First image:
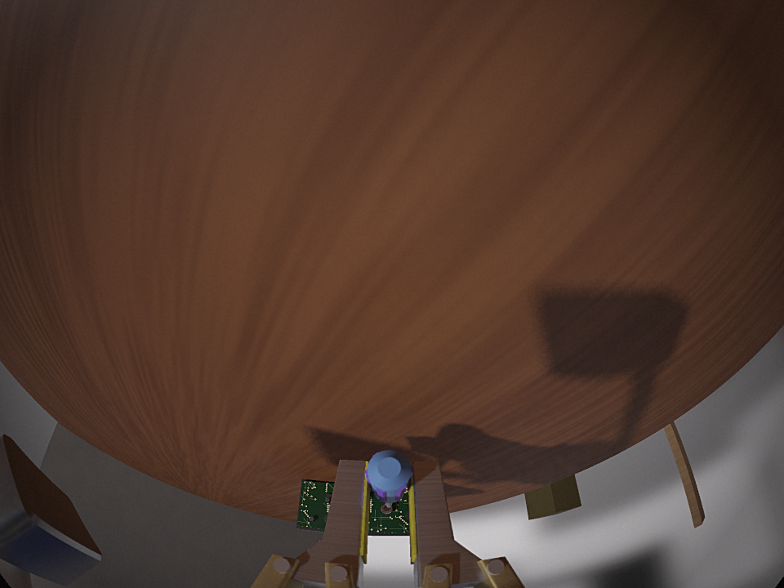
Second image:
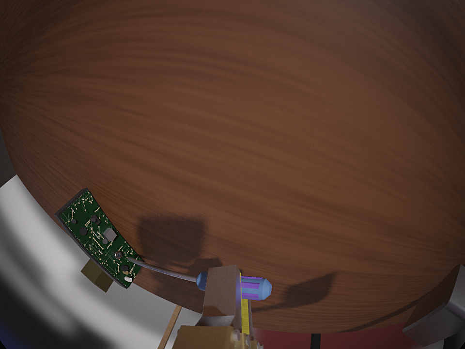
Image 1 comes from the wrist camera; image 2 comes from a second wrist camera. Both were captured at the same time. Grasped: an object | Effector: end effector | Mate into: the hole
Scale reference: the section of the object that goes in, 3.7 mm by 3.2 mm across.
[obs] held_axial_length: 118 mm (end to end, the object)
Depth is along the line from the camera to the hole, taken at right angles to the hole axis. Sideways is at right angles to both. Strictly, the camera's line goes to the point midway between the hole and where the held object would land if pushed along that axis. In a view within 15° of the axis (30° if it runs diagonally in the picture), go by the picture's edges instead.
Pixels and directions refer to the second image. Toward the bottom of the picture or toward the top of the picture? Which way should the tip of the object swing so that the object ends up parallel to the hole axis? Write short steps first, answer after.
Tip at [128, 258]
50 mm back along its center line: [170, 272]
If it were straight, that would be at [170, 269]
The difference has a component of 3.6 px toward the bottom of the picture
At about 1.37 px/mm, that's 3.6 / 1.37 = 2.6 mm
Its rear end leans asin(2.6 / 50) = 3° that way, so its tip points toward the top of the picture
So: Down

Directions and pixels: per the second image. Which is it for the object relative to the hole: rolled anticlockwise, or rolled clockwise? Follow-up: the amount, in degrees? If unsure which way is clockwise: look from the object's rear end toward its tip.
Unclear from this view: probably between 8° clockwise and 37° anticlockwise. I'd look again from closer, or from another side.

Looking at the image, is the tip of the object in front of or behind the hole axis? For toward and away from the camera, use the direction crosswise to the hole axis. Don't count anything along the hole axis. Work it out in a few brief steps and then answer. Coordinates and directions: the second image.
Tip at [128, 258], hole at [118, 255]
Gap along the axis ≈ 14.4 mm
Pushed straight in, it lands at [120, 256]
Its miss has a component of 1.6 px away from the viewer
Scale that way ≈ 0.89 px/mm
Offset = 1.6 / 0.89 = 1.8 mm
So: Behind
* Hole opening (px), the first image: [386, 508]
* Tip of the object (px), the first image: [388, 505]
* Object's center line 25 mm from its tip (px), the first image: [389, 501]
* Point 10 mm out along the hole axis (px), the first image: [386, 506]
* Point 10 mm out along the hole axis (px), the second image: [124, 257]
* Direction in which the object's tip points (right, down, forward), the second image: [-0.92, 0.11, 0.37]
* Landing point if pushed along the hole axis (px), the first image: [389, 507]

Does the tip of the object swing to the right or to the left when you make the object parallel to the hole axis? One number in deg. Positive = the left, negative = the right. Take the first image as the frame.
-1
